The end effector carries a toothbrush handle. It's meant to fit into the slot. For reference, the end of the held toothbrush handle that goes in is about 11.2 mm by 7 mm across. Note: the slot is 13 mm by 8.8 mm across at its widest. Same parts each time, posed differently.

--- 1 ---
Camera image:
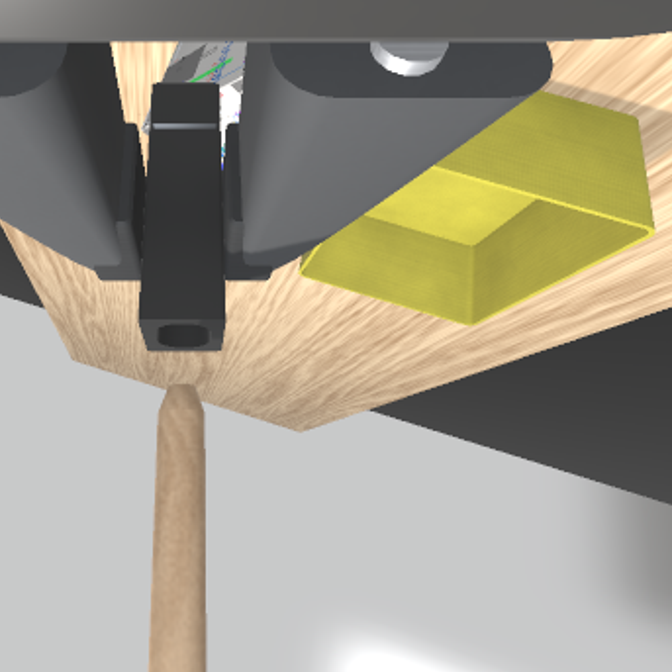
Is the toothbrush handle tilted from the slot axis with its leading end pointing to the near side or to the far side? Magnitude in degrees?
0°
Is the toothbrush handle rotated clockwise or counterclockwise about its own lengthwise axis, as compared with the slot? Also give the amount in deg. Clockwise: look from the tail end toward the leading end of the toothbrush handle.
0°
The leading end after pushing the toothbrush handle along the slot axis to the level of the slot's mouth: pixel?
[182, 336]

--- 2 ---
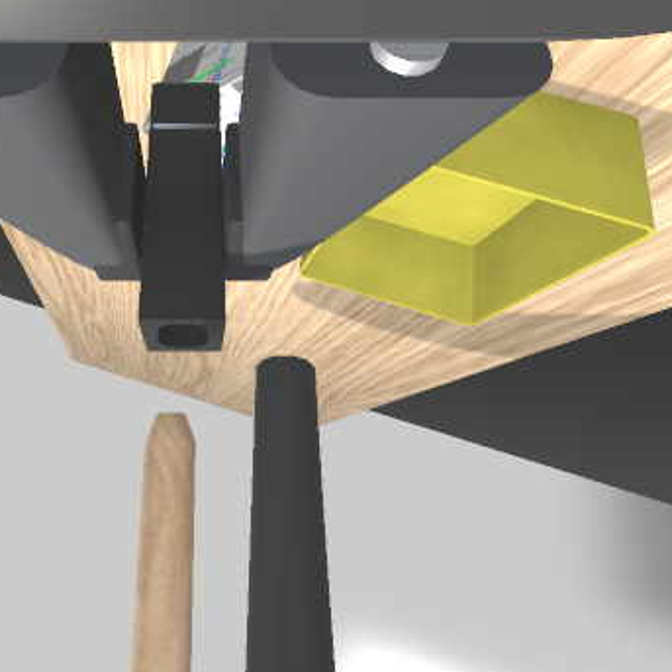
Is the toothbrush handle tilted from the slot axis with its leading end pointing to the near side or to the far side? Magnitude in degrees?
1° to the near side
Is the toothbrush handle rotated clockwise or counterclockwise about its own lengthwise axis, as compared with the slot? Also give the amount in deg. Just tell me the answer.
13° clockwise
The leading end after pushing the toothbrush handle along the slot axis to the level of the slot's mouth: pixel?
[172, 339]

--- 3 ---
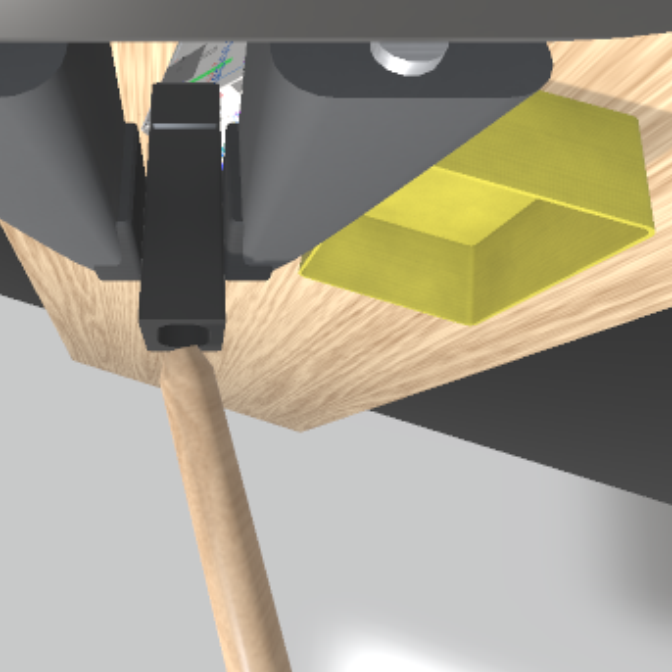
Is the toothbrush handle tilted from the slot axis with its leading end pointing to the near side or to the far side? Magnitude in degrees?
14° to the near side
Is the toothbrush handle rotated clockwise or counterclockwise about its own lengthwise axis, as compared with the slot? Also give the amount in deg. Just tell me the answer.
27° counterclockwise
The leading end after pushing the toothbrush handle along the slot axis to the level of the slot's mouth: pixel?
[181, 337]

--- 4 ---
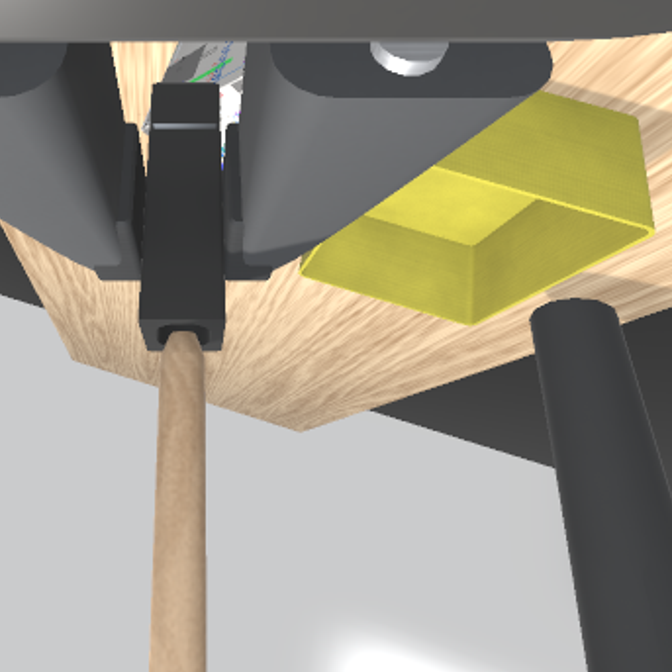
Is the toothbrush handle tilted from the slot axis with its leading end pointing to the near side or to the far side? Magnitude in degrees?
0°
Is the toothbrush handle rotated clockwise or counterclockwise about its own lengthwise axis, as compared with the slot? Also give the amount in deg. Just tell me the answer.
0°
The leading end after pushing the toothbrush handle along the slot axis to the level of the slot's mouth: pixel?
[183, 336]

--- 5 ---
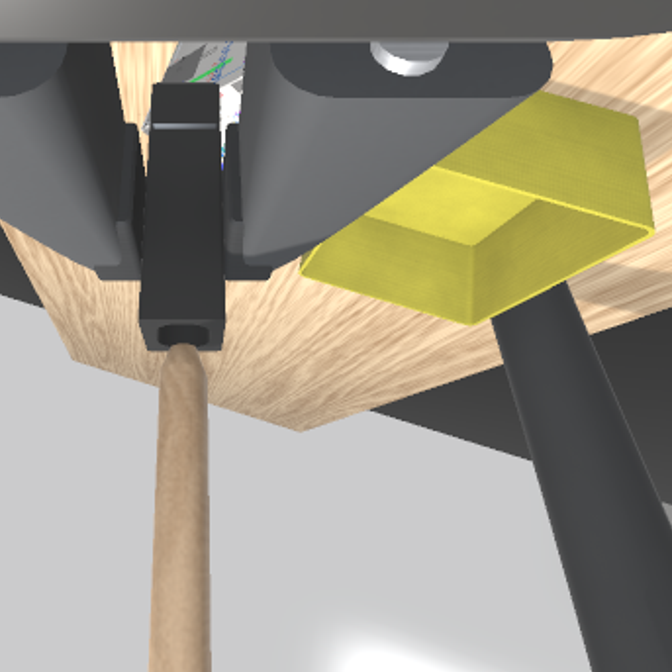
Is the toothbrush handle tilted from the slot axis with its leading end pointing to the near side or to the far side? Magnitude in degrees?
5° to the far side
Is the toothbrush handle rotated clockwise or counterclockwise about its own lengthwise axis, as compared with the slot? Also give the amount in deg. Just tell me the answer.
9° counterclockwise
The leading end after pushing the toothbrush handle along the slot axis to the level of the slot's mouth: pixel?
[184, 341]
